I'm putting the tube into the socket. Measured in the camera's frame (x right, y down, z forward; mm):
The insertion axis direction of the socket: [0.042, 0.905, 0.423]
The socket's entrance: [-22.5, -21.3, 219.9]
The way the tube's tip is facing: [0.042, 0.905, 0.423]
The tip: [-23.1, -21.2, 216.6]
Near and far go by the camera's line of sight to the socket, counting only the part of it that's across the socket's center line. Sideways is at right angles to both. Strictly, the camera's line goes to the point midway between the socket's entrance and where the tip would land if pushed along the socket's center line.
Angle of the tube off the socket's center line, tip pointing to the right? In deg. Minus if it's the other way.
0
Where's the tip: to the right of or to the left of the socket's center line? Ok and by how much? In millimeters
Left, 1 mm
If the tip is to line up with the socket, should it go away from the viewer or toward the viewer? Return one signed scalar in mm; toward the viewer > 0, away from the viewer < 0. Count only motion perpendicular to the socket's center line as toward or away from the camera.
-3
